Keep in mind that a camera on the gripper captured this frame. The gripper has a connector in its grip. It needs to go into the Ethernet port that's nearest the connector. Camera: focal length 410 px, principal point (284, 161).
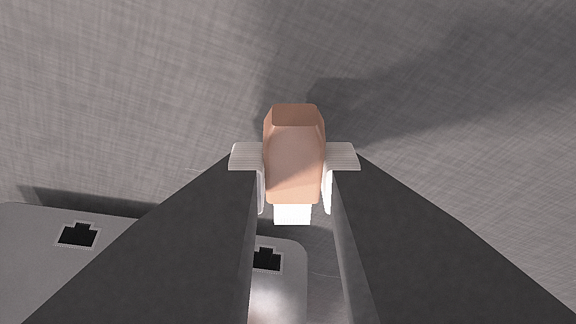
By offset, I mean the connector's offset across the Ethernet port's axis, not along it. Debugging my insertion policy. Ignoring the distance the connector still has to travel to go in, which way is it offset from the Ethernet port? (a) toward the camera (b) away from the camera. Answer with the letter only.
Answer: b
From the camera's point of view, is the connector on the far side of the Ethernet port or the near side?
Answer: The far side
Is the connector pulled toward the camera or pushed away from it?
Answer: pushed
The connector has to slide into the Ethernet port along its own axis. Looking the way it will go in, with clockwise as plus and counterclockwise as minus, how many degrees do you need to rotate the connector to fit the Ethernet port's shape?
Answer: +3°
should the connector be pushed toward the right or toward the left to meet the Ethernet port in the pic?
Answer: toward the left
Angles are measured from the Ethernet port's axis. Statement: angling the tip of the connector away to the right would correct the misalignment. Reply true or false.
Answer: false
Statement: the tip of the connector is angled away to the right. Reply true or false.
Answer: true
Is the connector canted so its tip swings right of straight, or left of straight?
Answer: Right
